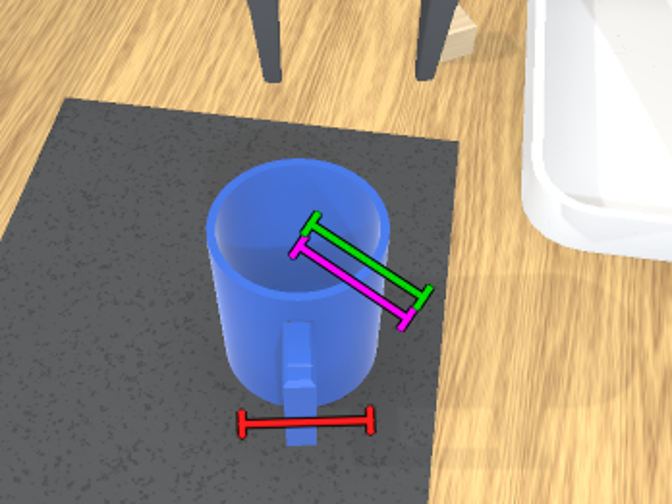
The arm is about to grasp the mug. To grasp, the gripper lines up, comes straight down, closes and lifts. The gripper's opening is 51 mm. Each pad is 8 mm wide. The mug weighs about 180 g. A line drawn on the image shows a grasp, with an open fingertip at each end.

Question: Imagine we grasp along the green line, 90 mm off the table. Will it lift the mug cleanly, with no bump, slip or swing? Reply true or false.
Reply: false
